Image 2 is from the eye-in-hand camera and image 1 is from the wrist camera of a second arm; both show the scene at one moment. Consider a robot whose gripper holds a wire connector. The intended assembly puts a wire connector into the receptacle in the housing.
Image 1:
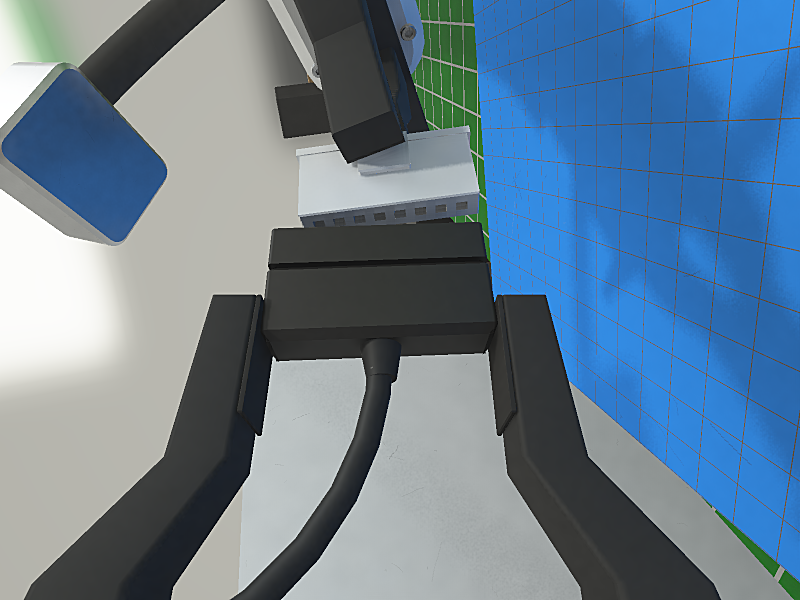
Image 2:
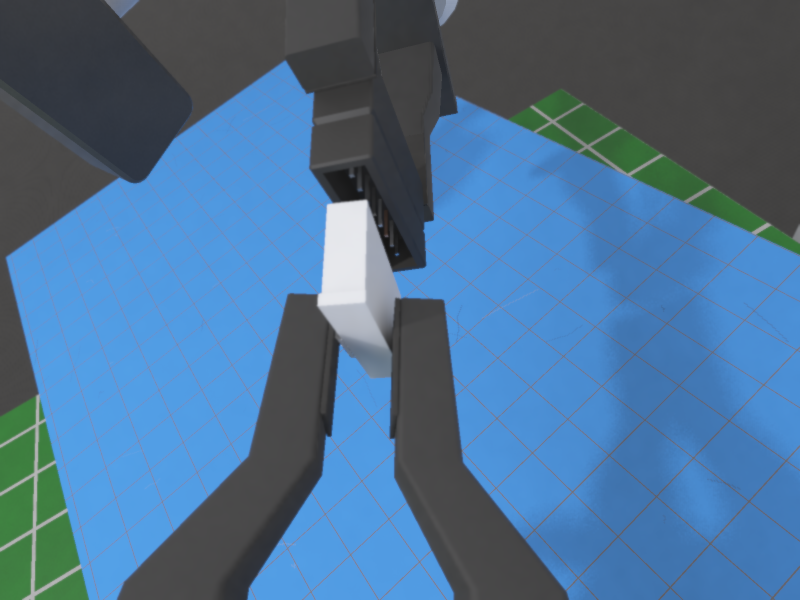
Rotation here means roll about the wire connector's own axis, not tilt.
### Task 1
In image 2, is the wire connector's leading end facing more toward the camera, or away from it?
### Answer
away

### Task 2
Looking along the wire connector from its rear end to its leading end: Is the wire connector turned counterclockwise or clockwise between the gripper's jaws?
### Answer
counterclockwise
